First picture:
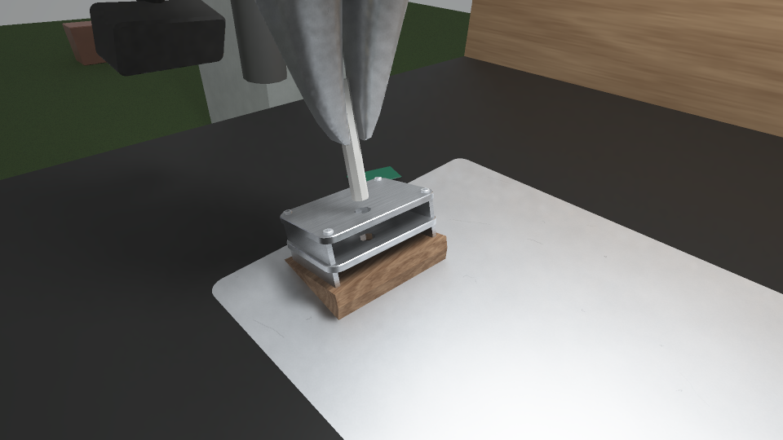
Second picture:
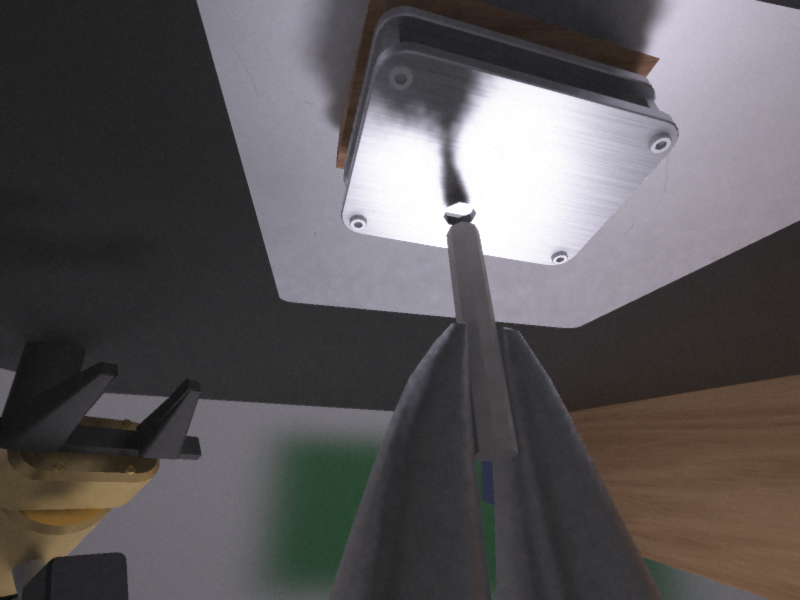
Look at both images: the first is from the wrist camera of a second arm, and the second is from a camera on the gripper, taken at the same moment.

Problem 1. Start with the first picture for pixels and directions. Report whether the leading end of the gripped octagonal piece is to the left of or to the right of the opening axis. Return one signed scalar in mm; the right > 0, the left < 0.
0.0
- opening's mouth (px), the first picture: (362, 210)
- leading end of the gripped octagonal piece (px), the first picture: (360, 198)
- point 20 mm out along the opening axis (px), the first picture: (356, 176)
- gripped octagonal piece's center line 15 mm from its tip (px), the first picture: (355, 172)
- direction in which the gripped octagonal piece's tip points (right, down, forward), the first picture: [0.14, 0.91, 0.39]
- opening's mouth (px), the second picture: (459, 215)
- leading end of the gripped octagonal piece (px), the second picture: (462, 233)
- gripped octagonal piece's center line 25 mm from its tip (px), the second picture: (473, 305)
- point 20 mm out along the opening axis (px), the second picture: (467, 268)
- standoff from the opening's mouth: 7.2 mm
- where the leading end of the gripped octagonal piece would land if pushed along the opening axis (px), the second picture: (460, 215)
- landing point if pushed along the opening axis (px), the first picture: (362, 210)
